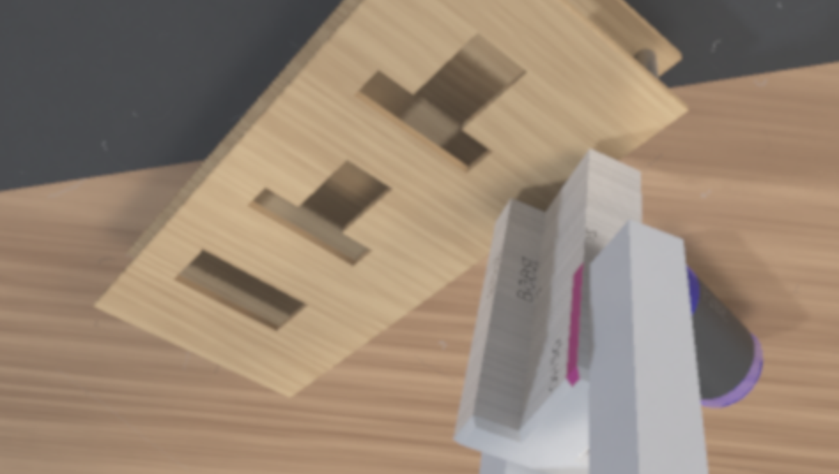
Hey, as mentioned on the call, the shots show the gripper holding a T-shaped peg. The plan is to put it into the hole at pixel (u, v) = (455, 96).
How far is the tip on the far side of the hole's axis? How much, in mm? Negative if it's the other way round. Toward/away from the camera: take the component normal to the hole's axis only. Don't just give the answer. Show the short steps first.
Tip at (582, 201), hole at (455, 96)
Gap along the axis ≈ 2.0 mm
Pushed straight in, it lands at (582, 195)
Its miss has a component of 81.9 px away from the camera
Scale that way ≈ 3.62 px/mm
Offset = 81.9 / 3.62 = 22.6 mm
Final answer: 22.6
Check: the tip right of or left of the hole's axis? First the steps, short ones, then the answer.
Tip at (582, 201), hole at (455, 96)
Gap along the axis ≈ 2.0 mm
Pushed straight in, it lands at (582, 195)
Its miss has a component of 138.8 px right
Scale that way ≈ 4.78 px/mm
Offset = 138.8 / 4.78 = 29.0 mm
Final answer: Right
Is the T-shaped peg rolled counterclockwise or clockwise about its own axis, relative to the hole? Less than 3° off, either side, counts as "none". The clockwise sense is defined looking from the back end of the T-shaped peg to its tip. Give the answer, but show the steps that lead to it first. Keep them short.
Across its tip, its midline runs from (528, 178) to (634, 224)
Matched to the hole, that would run from (538, 167) to (624, 234)
So it's rolled about 17° counterclockwise
Final answer: Counterclockwise
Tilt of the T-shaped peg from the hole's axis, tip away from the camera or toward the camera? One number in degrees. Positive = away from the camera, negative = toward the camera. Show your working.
If it were straight, the T-shaped peg would be seen about 44° from end-on
It's seen about 41° from end-on
Its back end leans 44 - 41 = 3° toward the camera, so its tip points away from the camera
Final answer: 3
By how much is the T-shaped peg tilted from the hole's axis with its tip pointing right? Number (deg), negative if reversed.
1
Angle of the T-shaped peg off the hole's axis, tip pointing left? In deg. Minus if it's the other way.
-1
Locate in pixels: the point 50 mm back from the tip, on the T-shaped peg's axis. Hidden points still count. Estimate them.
(570, 398)
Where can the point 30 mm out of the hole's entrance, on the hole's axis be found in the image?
(428, 201)
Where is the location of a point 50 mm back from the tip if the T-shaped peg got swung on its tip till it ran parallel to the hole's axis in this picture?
(575, 408)
